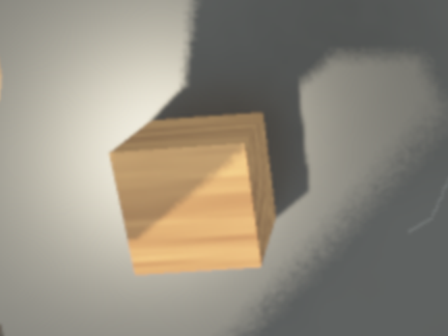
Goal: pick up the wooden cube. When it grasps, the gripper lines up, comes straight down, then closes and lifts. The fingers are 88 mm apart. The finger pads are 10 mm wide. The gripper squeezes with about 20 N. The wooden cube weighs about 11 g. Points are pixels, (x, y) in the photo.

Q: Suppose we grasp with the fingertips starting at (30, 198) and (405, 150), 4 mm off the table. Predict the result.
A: It's held firmly, and lifts cleanly.
